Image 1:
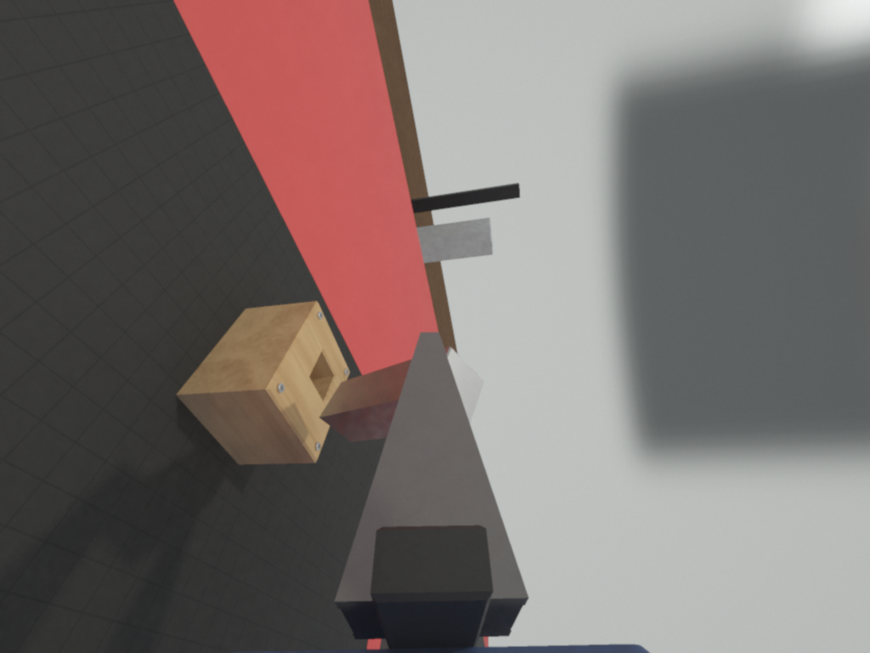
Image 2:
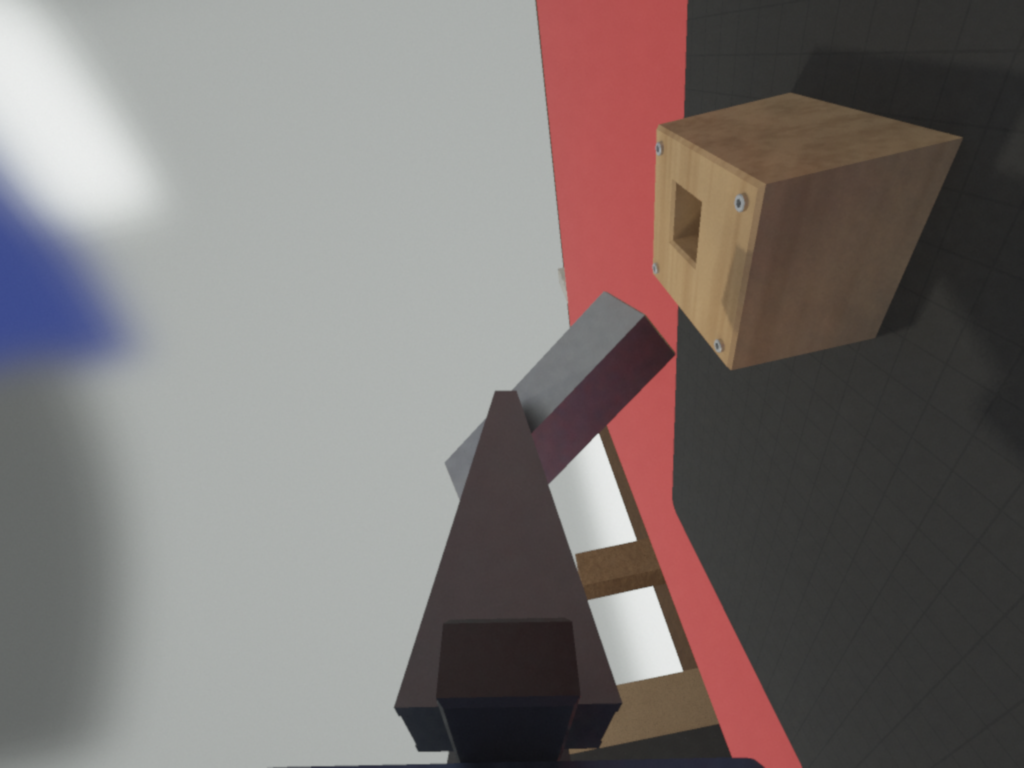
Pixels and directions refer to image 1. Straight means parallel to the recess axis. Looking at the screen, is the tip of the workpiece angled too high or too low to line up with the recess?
Too low

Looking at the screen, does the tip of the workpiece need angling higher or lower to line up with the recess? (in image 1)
Higher

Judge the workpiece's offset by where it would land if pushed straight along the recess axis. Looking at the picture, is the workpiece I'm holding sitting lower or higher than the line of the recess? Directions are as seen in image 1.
lower

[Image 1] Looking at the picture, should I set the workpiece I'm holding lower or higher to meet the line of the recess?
higher

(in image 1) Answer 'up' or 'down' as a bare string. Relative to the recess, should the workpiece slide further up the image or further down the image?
up

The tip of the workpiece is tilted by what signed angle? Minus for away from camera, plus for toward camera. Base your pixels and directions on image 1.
-34°

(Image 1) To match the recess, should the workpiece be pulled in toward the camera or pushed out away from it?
Pushed out

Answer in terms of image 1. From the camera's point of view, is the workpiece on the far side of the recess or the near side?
The near side
